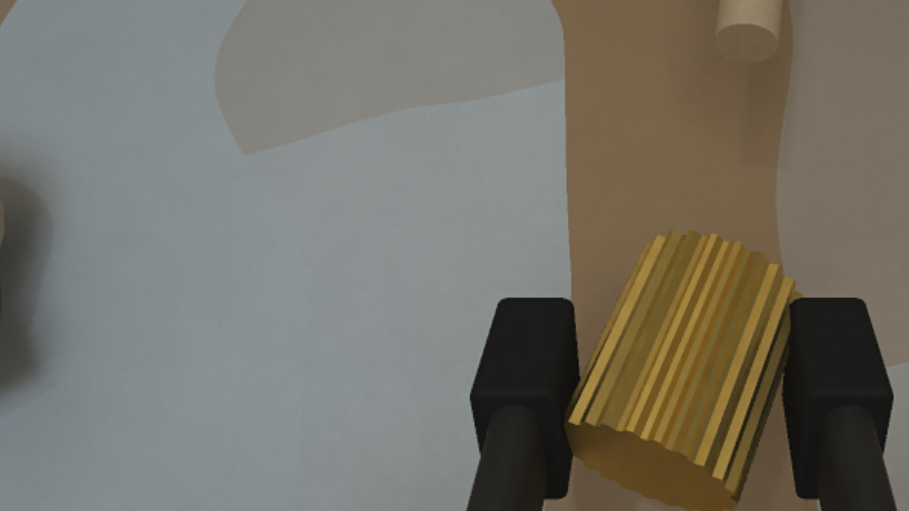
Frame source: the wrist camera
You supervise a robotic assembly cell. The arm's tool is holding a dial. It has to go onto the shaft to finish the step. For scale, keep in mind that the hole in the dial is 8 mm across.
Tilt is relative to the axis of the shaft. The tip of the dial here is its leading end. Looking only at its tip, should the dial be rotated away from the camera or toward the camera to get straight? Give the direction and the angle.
Toward the camera, 11°

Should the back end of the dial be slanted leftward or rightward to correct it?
It should be slanted rightward.

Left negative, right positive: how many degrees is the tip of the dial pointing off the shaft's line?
14°

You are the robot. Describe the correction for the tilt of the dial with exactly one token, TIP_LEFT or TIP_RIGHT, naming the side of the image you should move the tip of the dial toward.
TIP_LEFT

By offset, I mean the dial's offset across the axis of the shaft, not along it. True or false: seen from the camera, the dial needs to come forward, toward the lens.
True

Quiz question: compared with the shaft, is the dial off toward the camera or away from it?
Away from it
